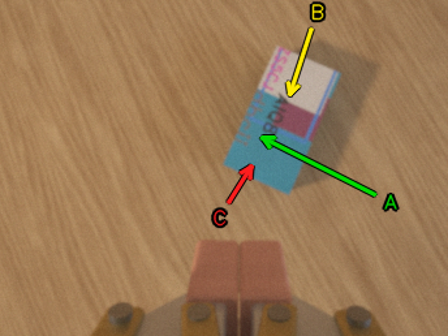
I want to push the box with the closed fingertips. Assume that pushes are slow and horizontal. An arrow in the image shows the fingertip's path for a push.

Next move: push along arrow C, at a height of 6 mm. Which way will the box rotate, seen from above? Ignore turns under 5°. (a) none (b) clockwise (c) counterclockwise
a
